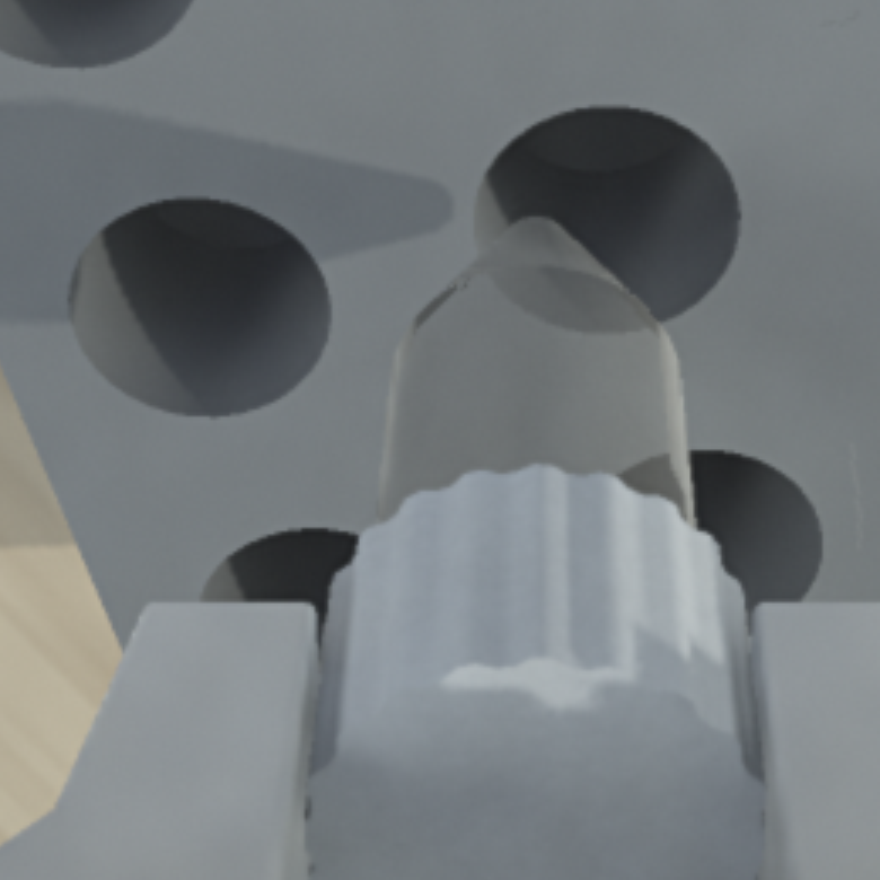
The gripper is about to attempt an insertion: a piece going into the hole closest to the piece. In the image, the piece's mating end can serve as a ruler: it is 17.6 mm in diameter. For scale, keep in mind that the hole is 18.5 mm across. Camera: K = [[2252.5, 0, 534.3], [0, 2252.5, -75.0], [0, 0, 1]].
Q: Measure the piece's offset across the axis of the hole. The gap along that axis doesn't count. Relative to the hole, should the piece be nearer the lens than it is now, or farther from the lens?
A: Farther
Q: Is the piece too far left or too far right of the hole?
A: left
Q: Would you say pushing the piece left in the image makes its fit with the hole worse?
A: Yes
